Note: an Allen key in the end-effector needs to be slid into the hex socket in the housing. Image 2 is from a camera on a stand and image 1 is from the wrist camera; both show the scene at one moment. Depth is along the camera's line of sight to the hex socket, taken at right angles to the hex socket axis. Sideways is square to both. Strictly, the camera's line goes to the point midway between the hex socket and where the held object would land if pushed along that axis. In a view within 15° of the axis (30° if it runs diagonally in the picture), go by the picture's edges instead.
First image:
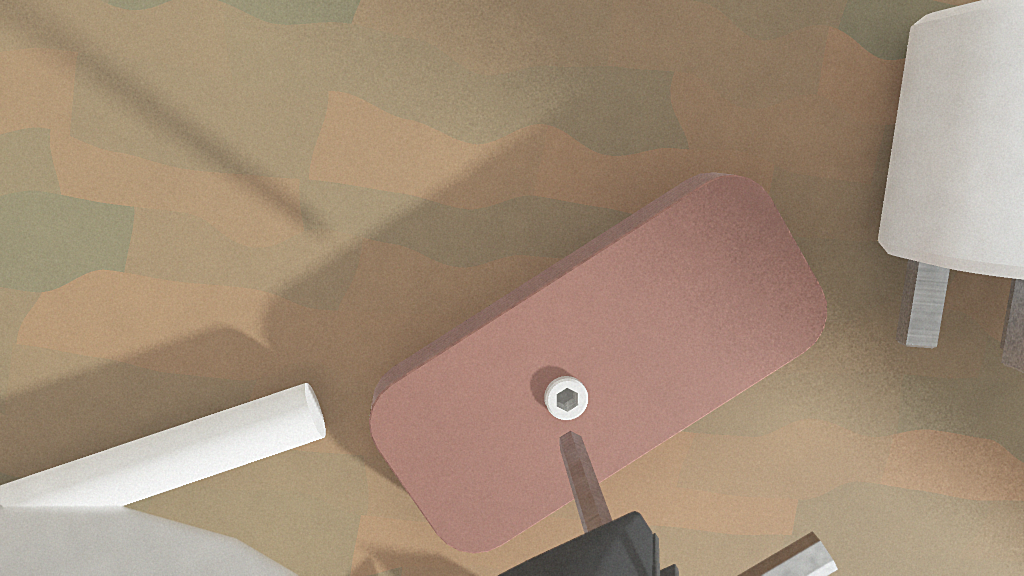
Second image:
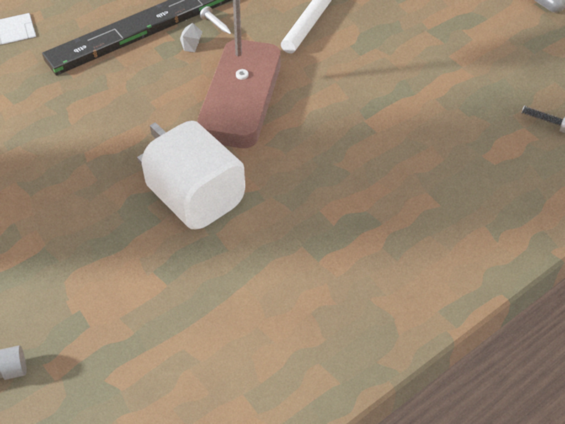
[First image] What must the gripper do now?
Swing the Allen key's rear end 3° to the right, pivoting on its tip. Move the Allen key 0.0031 m to the right and 0.0028 m toward the viewer. Then slide it straight in.
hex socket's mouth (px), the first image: [567, 399]
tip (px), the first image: [570, 442]
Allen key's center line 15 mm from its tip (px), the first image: [581, 476]
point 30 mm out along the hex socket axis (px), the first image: [599, 454]
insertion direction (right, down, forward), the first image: [-0.10, -0.16, 0.98]
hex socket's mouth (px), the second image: [242, 73]
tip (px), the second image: [238, 54]
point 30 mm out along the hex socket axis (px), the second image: [240, 37]
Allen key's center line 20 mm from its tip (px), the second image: [237, 29]
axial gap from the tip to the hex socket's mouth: 0.0123 m
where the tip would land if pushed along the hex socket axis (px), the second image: [239, 69]
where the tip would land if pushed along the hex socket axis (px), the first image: [559, 420]
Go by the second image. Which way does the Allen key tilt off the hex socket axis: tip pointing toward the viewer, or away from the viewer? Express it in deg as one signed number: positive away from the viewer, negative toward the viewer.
-3
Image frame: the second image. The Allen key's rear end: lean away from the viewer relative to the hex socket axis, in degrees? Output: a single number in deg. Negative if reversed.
3
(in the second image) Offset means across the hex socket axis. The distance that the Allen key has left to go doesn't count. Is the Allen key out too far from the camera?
Yes
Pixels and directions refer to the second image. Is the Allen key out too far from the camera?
Yes
